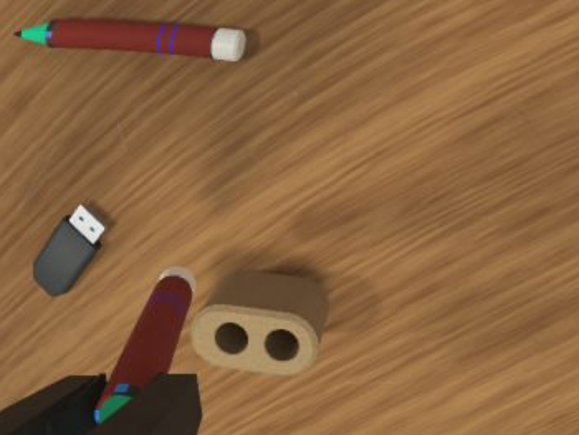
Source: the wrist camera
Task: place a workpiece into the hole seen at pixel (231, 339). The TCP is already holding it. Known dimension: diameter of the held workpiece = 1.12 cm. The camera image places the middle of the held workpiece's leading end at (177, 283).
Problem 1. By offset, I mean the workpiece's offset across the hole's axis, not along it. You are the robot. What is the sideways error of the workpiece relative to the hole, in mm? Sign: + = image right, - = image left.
-9.0 mm

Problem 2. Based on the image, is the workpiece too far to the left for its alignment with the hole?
Yes

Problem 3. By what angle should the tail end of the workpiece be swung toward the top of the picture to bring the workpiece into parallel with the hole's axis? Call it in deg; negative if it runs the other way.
0.5

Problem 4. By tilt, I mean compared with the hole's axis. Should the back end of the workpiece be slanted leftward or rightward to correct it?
It should be slanted leftward.

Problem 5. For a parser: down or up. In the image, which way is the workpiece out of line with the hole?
up

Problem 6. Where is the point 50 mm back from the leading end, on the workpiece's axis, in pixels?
(146, 358)

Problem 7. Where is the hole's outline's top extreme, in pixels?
(229, 322)

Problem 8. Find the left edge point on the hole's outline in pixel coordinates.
(214, 339)

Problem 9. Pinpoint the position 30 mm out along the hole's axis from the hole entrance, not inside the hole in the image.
(206, 381)

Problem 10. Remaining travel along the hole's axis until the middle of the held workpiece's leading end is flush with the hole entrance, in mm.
17.3 mm

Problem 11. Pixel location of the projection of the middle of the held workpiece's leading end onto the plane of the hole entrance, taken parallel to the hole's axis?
(195, 265)
